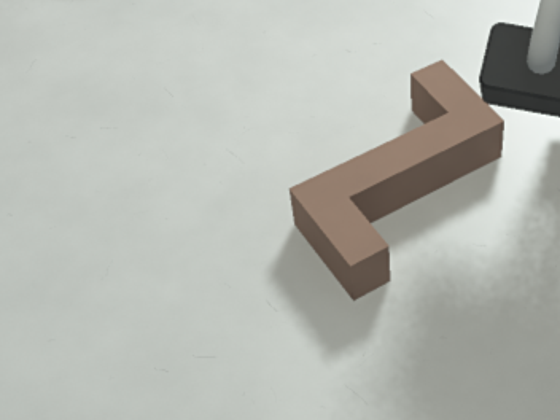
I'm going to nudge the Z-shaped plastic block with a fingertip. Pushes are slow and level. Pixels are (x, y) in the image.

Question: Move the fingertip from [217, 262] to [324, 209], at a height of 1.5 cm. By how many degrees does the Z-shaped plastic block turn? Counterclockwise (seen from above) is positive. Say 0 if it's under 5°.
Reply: 0
